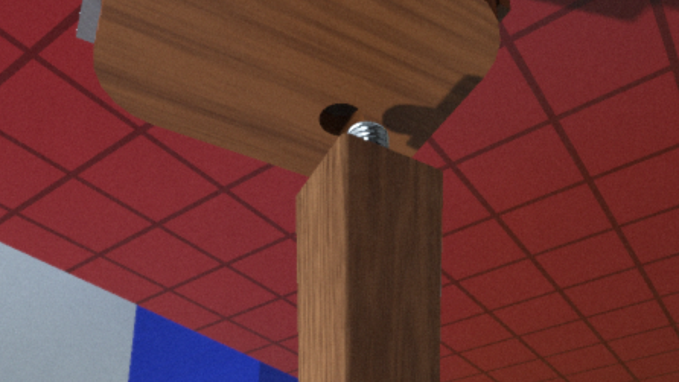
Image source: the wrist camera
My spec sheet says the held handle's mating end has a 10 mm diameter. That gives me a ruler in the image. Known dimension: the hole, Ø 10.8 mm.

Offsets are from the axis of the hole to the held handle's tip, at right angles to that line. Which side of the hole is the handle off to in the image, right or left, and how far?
Right, 6.2 mm
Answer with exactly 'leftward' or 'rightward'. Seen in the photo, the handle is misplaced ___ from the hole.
rightward
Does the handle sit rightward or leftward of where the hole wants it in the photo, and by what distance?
Rightward, 6.2 mm
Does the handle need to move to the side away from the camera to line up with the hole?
Yes
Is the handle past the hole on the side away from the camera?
No
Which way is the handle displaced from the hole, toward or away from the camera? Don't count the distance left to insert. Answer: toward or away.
toward
